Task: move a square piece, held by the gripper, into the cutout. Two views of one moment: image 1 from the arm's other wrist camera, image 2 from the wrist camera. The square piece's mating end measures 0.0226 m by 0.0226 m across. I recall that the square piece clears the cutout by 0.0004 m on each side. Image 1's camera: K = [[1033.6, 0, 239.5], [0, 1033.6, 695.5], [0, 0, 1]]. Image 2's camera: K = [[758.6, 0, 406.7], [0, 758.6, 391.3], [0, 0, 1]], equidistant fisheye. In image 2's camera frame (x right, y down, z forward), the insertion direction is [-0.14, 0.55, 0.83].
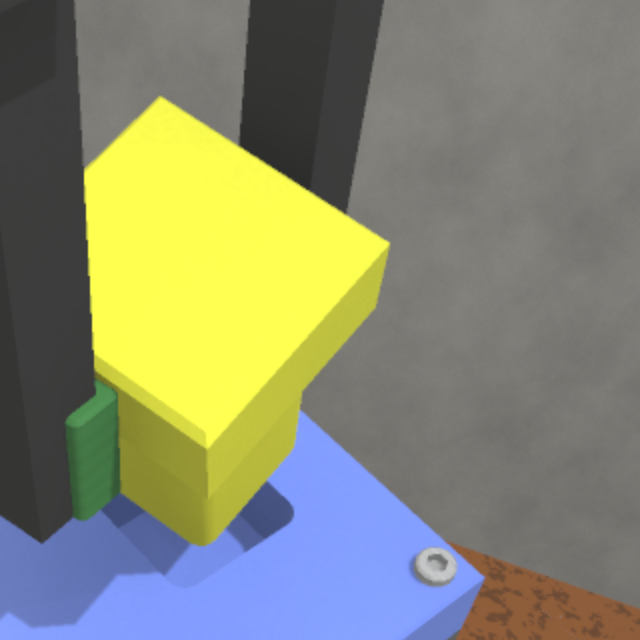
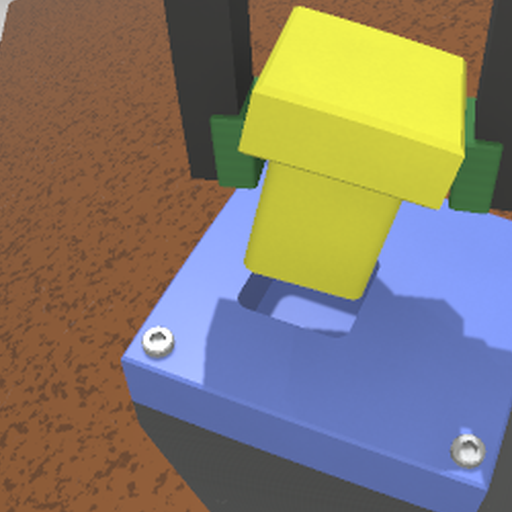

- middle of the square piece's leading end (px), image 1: (190, 450)
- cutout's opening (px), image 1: (193, 503)
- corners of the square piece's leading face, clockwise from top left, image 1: (178, 353), (302, 438), (204, 553), (77, 461)
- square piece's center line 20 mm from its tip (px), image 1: (187, 366)
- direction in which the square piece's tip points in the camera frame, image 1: [-0.02, 0.29, 0.96]
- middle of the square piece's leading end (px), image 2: (311, 245)
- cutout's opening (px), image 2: (310, 280)
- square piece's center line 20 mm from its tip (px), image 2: (339, 163)
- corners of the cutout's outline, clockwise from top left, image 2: (280, 226), (383, 259), (344, 341), (232, 303)
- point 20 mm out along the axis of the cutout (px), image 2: (315, 208)
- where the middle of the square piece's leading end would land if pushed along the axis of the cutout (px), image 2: (308, 283)
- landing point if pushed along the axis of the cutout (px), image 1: (189, 499)
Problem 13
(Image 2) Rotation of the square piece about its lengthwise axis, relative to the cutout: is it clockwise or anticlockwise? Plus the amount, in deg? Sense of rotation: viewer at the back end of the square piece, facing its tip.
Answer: 12° anticlockwise
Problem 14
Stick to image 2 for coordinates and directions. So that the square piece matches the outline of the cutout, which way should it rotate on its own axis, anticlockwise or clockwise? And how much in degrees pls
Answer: 12° clockwise
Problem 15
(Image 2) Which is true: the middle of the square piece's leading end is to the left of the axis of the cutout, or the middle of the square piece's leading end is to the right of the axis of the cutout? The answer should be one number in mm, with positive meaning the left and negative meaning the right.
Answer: +0.3
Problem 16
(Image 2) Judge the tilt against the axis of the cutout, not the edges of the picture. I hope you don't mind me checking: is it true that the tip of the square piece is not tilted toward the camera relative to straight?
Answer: No
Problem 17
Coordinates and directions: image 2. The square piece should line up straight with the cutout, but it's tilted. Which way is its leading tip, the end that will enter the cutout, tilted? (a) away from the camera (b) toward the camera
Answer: b
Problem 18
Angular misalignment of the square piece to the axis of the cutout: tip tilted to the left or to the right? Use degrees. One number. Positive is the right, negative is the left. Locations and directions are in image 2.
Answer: -11
